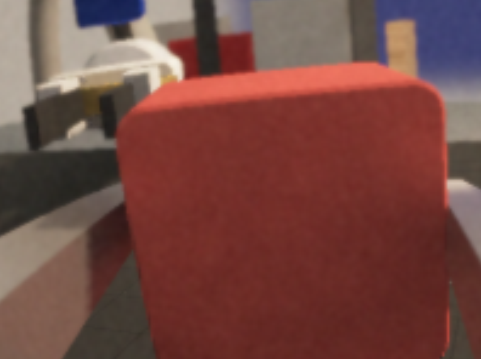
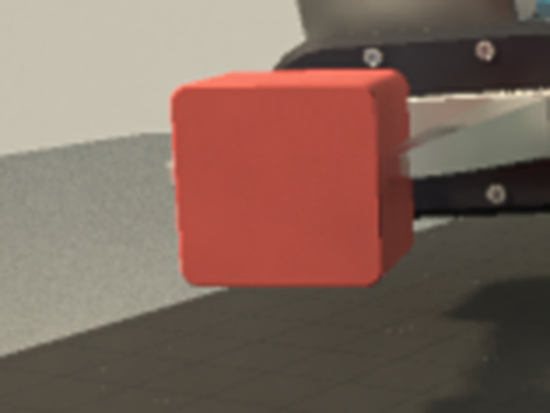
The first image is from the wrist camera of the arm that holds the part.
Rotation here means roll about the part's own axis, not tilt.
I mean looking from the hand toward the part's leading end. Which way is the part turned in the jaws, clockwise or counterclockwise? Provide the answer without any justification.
Counterclockwise
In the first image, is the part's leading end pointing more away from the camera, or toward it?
Away
